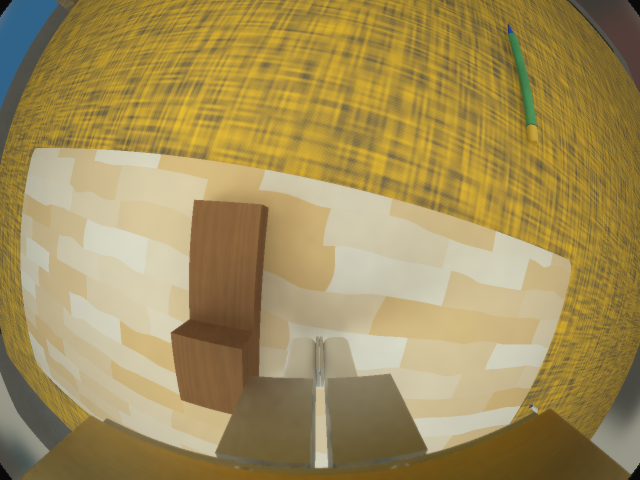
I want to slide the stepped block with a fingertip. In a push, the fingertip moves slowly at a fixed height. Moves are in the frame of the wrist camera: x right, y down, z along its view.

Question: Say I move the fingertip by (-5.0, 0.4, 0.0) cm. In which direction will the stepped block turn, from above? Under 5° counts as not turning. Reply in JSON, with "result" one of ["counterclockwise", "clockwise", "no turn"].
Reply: {"result": "clockwise"}

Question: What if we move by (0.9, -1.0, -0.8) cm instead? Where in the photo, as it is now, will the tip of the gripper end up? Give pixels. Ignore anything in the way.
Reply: (338, 333)
